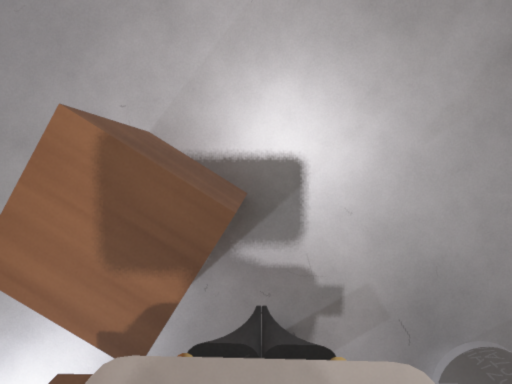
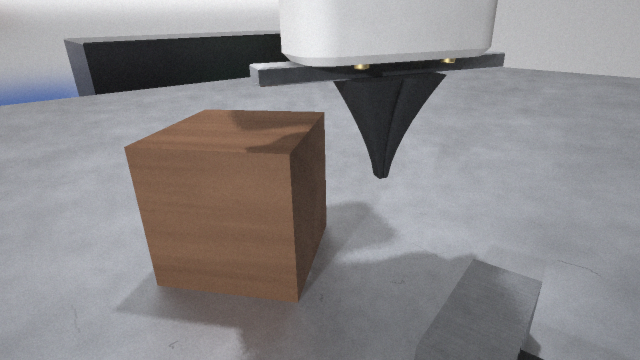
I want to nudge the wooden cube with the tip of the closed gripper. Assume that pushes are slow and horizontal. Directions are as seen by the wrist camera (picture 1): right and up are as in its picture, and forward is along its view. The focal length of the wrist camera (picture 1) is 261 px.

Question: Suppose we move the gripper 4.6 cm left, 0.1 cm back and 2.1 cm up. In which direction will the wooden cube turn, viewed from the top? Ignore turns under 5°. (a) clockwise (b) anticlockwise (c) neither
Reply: a
